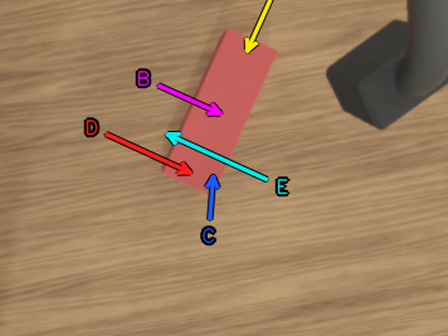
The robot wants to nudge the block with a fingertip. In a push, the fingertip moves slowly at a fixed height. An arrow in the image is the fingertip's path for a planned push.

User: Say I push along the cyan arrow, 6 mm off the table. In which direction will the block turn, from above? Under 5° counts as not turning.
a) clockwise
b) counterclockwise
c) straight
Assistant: a

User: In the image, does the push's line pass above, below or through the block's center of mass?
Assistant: Below it

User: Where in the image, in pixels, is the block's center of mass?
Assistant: (217, 111)
